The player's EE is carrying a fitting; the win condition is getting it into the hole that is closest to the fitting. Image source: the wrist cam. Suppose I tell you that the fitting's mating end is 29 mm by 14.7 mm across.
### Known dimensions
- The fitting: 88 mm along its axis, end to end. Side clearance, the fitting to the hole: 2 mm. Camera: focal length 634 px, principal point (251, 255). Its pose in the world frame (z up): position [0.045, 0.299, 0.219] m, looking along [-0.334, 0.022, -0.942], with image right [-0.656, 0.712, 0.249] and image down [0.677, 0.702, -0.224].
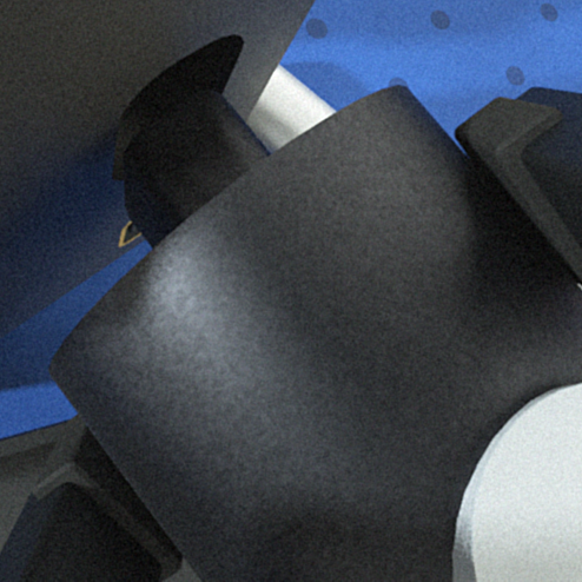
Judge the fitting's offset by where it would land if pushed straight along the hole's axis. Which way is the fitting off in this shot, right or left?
It's off to the left.
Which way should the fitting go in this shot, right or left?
It should go right.
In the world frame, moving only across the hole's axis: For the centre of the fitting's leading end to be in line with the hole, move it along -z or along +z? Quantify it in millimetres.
+z, 0.7 mm
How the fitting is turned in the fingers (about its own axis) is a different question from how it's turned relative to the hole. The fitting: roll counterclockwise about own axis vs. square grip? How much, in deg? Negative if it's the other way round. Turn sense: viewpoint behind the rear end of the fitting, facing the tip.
-30
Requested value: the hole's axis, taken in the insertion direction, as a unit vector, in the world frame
[-0.15, -0.99, 0.00]
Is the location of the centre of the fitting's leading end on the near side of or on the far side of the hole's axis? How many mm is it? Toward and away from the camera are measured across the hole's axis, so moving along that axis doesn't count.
near side, 0.7 mm
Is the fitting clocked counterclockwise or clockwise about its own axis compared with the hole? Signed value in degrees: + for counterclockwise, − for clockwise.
2
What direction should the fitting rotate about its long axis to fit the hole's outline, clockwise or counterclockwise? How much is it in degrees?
clockwise, 2°
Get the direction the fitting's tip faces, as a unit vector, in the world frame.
[-0.15, -0.98, -0.08]
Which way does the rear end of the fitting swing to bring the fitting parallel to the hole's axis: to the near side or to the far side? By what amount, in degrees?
far side, 5°
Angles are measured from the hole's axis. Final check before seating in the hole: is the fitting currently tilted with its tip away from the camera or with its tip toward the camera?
It is tilted with its tip 5° away from the camera.
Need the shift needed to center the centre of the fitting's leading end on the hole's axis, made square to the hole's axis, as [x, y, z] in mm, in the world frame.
[-3.8, 0.6, 0.7]
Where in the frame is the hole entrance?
(173, 116)
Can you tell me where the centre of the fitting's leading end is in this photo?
(167, 157)
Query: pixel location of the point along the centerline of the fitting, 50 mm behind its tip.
(412, 463)
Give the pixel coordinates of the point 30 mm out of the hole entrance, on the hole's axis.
(309, 296)
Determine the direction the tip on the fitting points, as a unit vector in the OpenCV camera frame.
[-0.62, -0.78, 0.11]
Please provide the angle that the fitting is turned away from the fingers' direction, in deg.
70°
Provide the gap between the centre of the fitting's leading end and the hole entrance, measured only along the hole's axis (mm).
4.0 mm
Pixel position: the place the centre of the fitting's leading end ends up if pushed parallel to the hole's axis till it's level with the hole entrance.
(149, 133)
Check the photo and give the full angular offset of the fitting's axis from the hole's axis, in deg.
5°
